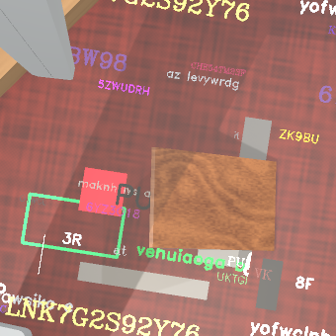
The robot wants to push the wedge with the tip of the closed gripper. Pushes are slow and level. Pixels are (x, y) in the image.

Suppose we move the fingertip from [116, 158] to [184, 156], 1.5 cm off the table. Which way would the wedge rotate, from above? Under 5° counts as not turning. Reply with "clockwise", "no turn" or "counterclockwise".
clockwise
